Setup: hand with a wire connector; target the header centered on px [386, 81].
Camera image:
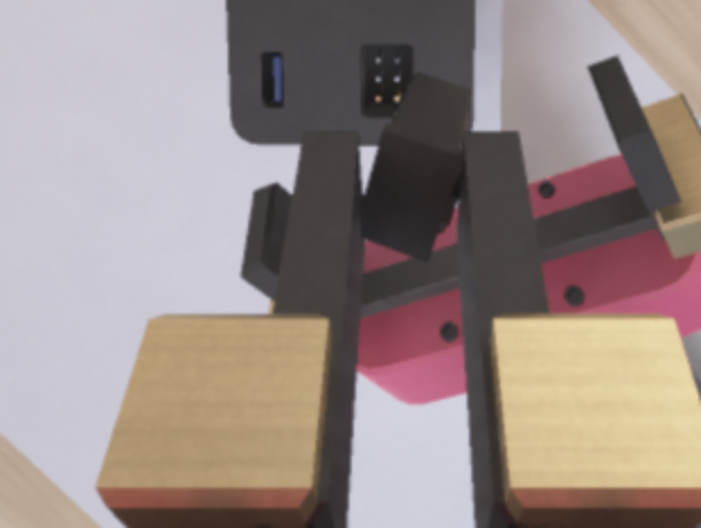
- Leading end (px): (432, 119)
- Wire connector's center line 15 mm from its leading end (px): (418, 159)
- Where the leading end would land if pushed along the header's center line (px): (433, 80)
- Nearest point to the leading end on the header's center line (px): (375, 120)
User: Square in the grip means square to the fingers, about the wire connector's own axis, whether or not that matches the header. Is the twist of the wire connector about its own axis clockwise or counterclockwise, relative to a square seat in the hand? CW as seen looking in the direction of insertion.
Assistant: Clockwise
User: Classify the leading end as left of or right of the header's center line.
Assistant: Right
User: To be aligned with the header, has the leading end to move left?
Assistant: Yes
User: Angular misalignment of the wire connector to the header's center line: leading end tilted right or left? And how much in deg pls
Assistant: 7° right
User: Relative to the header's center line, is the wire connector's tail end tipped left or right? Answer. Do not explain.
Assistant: Left
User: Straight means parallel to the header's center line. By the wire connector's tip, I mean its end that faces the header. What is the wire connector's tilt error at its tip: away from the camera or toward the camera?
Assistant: The tip is off by 6° toward the camera.
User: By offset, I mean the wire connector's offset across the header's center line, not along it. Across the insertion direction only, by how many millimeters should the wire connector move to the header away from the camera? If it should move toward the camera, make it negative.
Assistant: +1.8 mm
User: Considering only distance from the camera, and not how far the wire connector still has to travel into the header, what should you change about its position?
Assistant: Move it farther from the camera
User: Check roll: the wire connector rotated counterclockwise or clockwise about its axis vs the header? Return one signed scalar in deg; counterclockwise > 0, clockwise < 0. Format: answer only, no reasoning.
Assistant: -16
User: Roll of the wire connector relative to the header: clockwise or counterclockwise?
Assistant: Clockwise
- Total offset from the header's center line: 0.0100 m
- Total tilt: 9°
